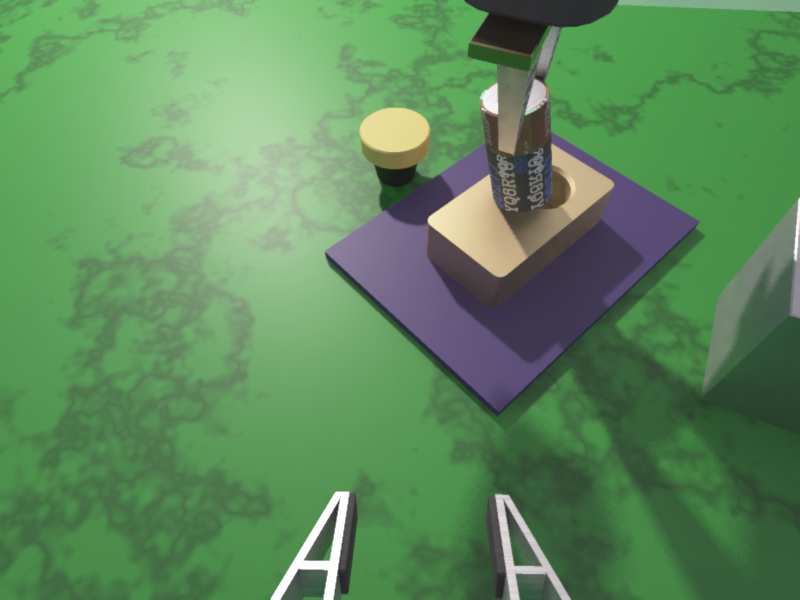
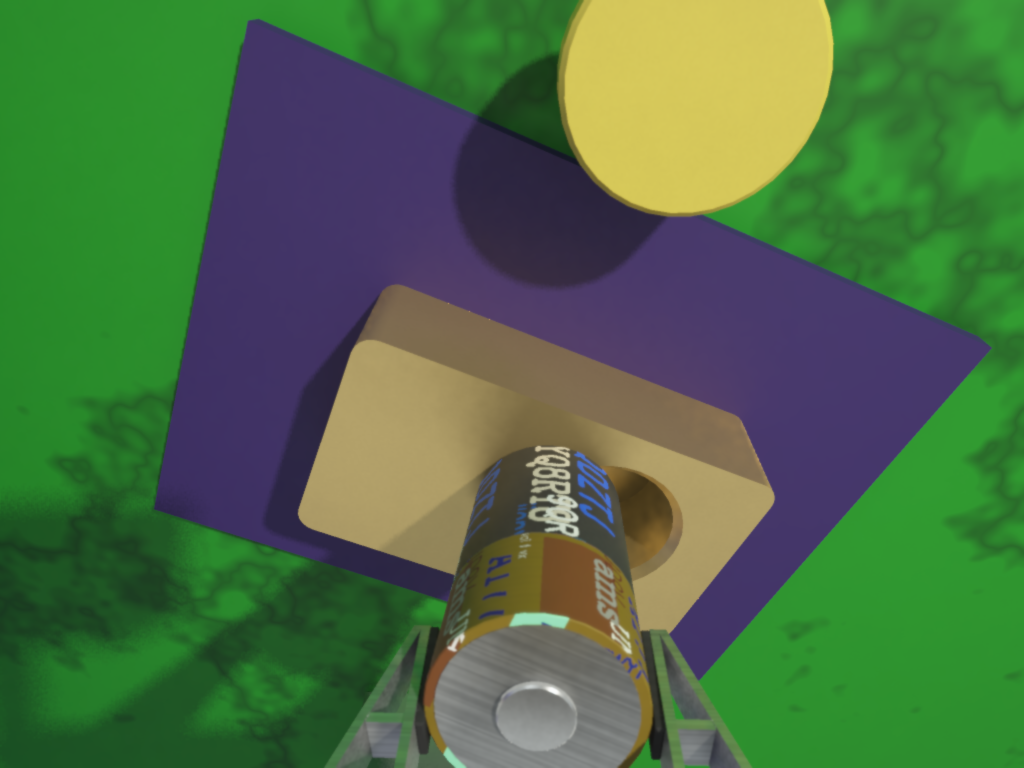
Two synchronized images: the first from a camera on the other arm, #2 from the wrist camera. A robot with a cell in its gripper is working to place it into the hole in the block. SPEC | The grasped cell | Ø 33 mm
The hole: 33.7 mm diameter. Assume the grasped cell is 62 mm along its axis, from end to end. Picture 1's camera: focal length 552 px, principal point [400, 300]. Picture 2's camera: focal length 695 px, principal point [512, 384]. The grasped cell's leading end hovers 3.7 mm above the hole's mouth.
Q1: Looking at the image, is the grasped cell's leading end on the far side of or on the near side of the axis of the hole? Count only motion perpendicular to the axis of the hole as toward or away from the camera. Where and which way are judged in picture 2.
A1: Near side
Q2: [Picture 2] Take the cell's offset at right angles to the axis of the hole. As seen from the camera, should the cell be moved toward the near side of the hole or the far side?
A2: far
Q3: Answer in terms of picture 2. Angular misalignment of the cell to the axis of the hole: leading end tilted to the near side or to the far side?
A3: Far side
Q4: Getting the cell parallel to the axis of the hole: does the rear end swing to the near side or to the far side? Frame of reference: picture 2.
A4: Far side
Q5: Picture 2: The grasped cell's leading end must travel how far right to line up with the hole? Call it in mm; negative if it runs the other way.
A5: +12.6
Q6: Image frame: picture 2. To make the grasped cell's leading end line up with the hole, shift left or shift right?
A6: Right
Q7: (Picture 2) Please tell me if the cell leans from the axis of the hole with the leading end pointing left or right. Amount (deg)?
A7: Right, 1°
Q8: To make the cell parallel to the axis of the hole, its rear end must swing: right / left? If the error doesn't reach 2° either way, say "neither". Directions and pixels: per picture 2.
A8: neither
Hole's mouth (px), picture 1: [542, 185]
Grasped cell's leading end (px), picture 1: [522, 191]
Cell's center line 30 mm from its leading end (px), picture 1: [518, 148]
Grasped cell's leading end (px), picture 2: [546, 512]
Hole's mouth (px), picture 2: [602, 529]
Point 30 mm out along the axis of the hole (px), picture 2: [613, 632]
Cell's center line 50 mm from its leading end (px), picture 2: [539, 661]
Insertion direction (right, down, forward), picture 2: [0.04, -0.51, 0.86]
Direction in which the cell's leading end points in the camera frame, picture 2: [0.07, -0.30, 0.95]
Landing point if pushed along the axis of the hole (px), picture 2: [546, 501]
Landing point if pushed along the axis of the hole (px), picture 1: [521, 196]
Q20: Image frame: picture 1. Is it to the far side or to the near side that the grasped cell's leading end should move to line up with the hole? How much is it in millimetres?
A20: Far side, 12.2 mm
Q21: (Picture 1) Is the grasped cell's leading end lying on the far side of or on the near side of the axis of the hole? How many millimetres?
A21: Near side, 12.2 mm
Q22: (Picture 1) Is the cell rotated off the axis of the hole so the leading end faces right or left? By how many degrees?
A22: Right, 13°
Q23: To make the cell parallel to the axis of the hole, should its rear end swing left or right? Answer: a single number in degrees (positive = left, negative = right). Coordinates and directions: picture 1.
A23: -13
